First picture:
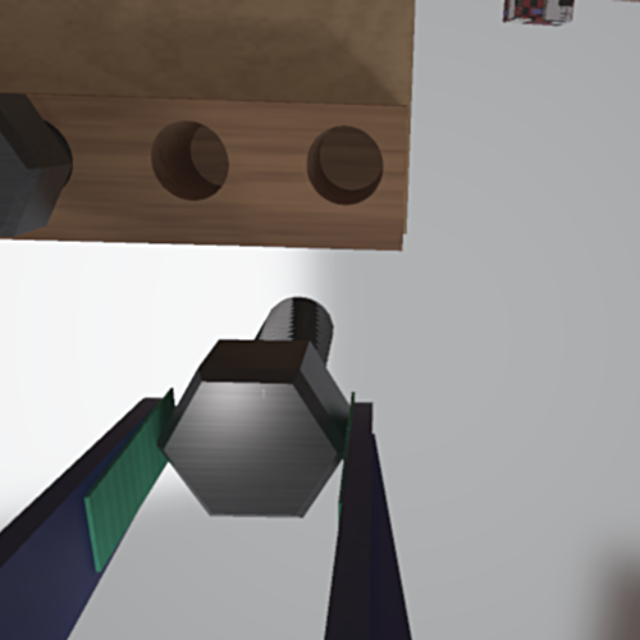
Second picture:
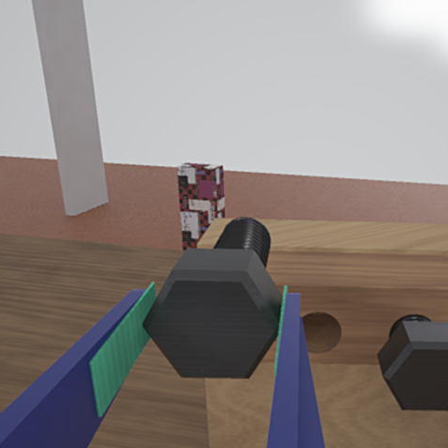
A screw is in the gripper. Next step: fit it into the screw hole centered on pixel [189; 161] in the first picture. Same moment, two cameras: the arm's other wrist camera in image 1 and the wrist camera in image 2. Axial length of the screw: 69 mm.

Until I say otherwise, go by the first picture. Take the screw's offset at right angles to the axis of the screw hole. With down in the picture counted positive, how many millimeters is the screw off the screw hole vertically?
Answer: 46 mm
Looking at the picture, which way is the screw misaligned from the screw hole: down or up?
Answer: Down
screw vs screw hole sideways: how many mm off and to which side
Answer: 28 mm, right
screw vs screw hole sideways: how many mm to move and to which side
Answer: 28 mm, left
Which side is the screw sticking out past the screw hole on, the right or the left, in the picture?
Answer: right
